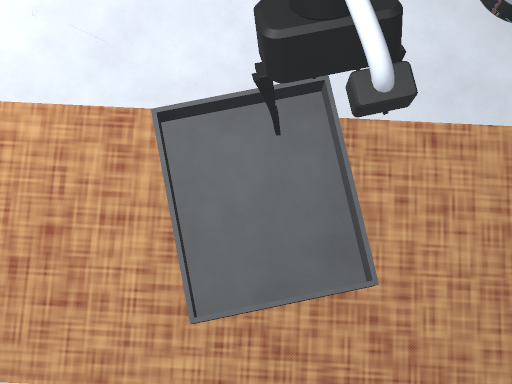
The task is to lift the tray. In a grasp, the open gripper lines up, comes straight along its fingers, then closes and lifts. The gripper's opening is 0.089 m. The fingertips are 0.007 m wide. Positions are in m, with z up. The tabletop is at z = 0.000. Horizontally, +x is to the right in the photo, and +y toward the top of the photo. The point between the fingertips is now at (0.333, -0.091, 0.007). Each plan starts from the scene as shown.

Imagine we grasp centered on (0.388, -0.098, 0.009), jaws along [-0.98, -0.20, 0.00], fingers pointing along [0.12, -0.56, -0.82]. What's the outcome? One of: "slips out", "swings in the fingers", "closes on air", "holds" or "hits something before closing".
hits something before closing

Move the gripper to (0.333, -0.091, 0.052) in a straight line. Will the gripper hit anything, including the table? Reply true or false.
false

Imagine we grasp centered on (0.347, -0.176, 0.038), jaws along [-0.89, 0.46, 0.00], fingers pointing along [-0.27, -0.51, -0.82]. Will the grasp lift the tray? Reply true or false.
false

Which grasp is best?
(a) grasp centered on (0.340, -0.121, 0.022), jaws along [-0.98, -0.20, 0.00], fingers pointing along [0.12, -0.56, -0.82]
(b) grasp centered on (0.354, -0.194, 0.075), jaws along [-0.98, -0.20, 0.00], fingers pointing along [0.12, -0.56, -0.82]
(a)

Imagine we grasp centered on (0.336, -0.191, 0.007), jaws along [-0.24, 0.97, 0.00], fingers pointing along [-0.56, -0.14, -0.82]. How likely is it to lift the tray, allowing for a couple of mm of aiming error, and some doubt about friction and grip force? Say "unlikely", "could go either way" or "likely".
could go either way
